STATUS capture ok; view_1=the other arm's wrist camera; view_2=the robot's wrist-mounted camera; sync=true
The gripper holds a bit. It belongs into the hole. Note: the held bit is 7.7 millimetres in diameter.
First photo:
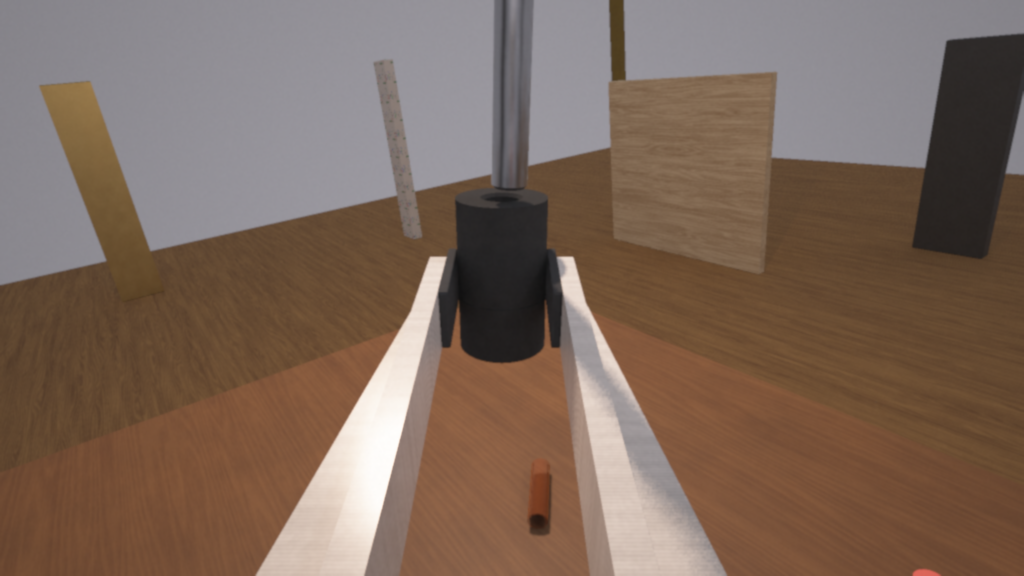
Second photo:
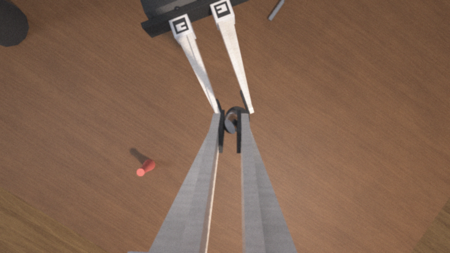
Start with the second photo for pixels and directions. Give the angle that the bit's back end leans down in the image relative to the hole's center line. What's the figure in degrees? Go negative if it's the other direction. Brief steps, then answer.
Leading end at [233, 114]
50 mm back along its center line: [231, 119]
If it were straight, that would be at [233, 118]
The difference has a component of 1.7 px down in the image
At about 1.64 px/mm, that's 1.7 / 1.64 = 1.0 mm
Its back end leans asin(1.0 / 50) = 1° that way, so its leading end points up in the image
=> 1
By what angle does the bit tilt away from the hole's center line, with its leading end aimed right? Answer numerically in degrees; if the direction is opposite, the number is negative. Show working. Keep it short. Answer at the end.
Leading end at [233, 114]
50 mm back along its center line: [231, 119]
If it were straight, that would be at [233, 118]
The difference has a component of 1.5 px left
At about 1.65 px/mm, that's 1.5 / 1.65 = 0.9 mm
Its back end leans asin(0.9 / 50) = 1° that way, so its leading end points right
=> 1
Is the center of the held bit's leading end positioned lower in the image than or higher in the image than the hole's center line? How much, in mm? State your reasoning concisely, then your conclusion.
Leading end at [233, 114], hole at [237, 119]
Gap along the axis ≈ 2.9 mm
Pushed straight in, it lands at [233, 114]
Its miss has a component of 4.4 px up in the image
Scale that way ≈ 1.22 px/mm
Offset = 4.4 / 1.22 = 3.6 mm
=> higher, 3.6 mm
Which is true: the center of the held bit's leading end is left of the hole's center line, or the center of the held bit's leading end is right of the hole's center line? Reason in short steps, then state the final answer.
Leading end at [233, 114], hole at [237, 119]
Gap along the axis ≈ 2.9 mm
Pushed straight in, it lands at [233, 114]
Its miss has a component of 3.9 px left
Scale that way ≈ 1.22 px/mm
Offset = 3.9 / 1.22 = 3.2 mm
=> left
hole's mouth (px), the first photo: [501, 197]
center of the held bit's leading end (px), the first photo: [509, 188]
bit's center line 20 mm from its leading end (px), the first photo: [511, 88]
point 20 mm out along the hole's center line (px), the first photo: [501, 102]
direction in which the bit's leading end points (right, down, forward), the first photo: [-0.02, 0.93, 0.36]
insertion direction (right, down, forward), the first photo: [0.00, 0.93, 0.37]
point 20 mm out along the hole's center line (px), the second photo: [237, 120]
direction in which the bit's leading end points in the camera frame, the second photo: [0.05, -0.11, 0.99]
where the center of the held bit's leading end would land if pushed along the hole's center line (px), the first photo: [509, 201]
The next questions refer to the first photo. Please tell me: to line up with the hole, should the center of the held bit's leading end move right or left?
left
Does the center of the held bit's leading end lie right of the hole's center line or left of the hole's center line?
right
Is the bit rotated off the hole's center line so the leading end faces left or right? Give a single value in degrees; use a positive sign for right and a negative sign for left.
-1
